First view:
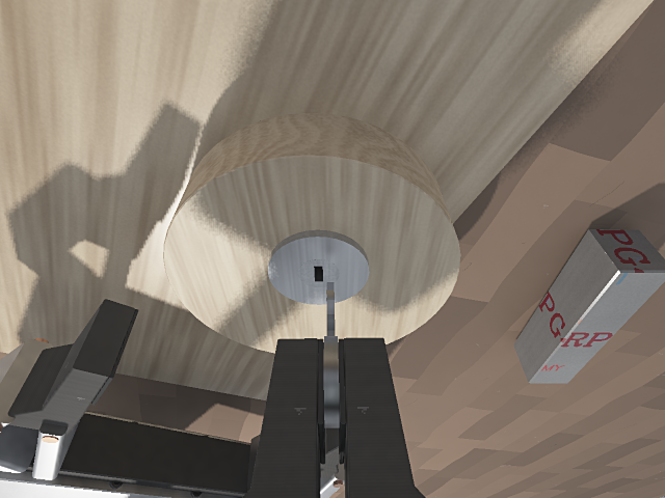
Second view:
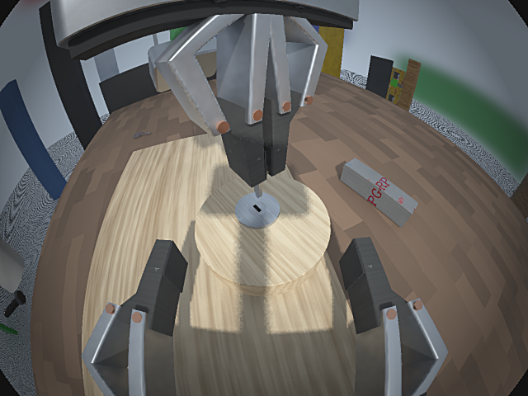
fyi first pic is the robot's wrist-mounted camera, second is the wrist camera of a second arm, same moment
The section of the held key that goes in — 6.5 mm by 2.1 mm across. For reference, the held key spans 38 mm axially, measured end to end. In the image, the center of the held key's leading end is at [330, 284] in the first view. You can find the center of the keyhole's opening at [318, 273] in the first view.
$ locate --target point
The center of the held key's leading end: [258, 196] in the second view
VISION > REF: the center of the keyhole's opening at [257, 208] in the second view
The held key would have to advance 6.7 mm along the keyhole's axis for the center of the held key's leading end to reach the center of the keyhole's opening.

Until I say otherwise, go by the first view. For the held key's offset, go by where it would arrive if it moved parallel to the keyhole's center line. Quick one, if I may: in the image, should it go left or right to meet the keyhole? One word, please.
left
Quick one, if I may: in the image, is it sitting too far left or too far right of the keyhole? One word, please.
right
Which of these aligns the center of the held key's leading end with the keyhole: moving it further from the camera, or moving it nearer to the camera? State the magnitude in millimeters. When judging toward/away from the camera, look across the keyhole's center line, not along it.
3 mm further
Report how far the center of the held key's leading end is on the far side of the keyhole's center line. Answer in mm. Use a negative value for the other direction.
-3
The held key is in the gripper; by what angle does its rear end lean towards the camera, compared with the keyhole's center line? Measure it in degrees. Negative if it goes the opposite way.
0
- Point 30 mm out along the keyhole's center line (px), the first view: [317, 365]
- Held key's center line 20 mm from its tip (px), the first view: [331, 347]
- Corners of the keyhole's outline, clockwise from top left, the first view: [313, 265], [322, 265], [323, 281], [314, 281]
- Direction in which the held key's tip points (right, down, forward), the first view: [-0.01, -0.70, 0.72]
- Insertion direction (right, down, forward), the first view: [-0.01, -0.70, 0.72]
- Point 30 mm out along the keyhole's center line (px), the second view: [254, 173]
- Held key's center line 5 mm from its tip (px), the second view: [257, 191]
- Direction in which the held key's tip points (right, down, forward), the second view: [0.03, 0.68, 0.73]
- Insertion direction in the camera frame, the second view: [0.03, 0.68, 0.73]
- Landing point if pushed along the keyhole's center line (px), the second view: [258, 203]
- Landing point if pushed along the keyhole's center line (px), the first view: [330, 267]
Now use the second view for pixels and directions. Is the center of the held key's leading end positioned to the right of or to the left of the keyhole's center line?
Right
